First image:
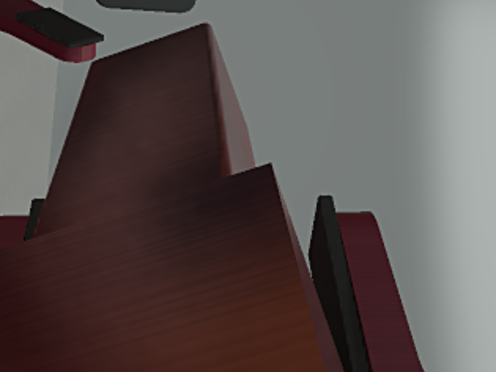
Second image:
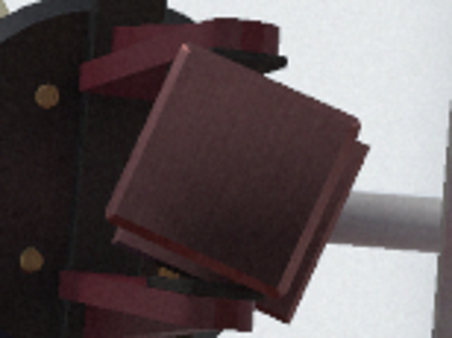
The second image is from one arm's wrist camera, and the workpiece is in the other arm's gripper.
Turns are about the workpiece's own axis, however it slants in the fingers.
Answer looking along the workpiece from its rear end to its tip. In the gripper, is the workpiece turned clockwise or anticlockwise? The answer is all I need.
Anticlockwise
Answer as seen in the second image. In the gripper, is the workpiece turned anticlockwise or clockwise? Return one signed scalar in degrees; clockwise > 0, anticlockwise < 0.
19.2
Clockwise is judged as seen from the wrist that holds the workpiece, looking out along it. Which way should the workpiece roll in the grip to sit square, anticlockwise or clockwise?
Clockwise
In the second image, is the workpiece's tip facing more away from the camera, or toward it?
Toward
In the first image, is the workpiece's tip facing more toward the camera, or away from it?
Away
